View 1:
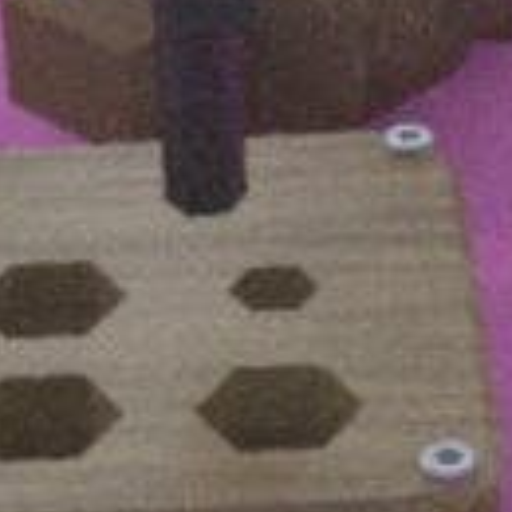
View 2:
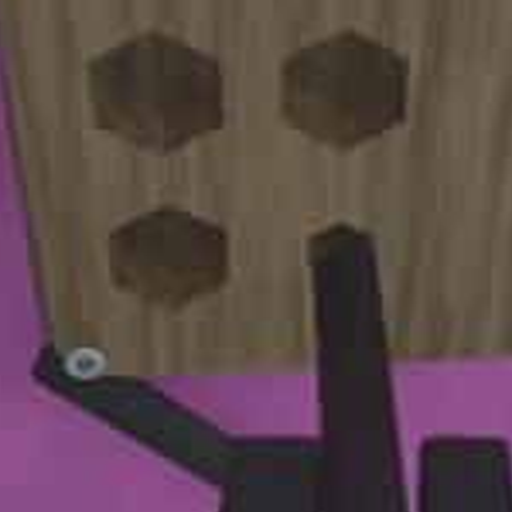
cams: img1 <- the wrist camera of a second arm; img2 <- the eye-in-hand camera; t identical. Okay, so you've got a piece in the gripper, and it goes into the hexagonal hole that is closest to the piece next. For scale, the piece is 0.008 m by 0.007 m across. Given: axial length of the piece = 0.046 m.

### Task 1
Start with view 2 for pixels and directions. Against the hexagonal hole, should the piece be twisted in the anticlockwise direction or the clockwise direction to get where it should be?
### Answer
clockwise
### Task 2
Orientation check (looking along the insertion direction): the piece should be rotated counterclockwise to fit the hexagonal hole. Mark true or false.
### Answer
False
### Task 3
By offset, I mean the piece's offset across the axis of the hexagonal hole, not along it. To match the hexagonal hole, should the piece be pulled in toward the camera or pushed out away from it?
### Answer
Pushed out
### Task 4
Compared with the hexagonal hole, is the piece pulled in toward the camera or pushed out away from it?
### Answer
Pulled in
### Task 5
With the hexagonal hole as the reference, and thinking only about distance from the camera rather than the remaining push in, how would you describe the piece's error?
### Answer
Closer to the camera than the target
